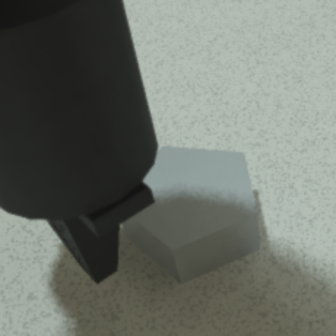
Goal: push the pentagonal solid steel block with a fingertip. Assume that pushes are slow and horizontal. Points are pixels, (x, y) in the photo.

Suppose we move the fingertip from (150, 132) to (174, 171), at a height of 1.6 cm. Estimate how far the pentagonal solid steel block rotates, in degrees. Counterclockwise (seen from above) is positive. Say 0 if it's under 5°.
0
